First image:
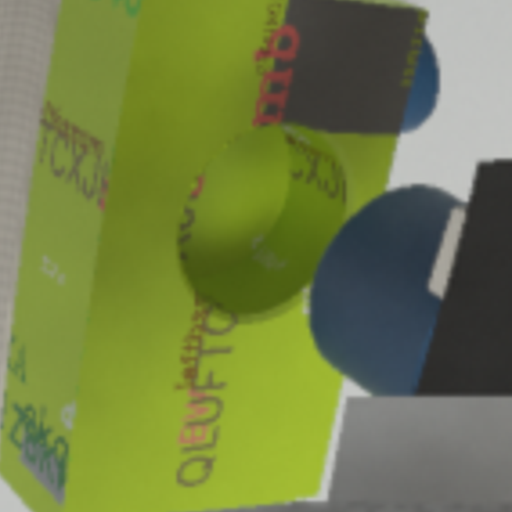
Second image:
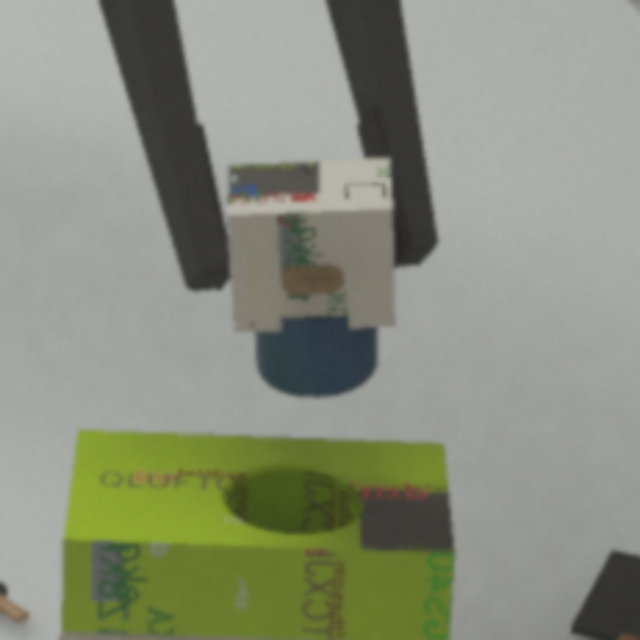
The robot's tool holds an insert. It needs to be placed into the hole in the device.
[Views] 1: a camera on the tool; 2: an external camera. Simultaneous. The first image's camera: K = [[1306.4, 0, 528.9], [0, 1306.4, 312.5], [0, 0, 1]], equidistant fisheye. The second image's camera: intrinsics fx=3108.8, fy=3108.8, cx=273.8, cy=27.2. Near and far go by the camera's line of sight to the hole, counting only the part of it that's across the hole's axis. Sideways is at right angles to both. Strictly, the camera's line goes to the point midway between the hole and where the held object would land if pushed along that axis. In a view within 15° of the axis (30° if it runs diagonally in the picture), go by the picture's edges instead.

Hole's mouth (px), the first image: [270, 223]
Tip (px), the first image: [384, 275]
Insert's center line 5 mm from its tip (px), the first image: [412, 294]
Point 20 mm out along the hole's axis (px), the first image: [359, 276]
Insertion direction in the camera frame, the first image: [-0.70, -0.38, 0.60]
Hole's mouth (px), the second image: [294, 498]
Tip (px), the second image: [317, 367]
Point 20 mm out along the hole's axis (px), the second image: [298, 410]
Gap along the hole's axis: 28.2 mm
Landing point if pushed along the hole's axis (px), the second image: [311, 490]
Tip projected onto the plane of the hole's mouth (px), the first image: [253, 199]
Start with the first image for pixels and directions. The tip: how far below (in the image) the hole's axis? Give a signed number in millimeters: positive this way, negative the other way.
-1.7
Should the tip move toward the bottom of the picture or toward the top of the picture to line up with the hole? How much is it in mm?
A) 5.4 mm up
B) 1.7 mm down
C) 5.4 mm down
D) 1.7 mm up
B
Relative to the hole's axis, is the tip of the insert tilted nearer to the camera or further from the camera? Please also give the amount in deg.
Nearer, 6°
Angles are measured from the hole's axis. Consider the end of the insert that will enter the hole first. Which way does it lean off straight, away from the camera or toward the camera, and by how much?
Toward the camera, 6°
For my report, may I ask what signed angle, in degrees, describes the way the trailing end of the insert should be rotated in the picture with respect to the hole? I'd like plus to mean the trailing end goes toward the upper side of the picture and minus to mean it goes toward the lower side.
+2°
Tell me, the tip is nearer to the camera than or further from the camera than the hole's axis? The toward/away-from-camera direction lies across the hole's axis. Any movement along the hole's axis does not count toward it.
Nearer
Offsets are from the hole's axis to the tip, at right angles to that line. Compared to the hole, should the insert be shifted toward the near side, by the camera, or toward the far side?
Toward the far side, 4.7 mm.
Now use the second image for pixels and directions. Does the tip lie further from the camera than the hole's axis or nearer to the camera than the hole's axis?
Further
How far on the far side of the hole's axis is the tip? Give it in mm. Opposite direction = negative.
+3.7
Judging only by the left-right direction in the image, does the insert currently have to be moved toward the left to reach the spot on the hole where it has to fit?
Yes
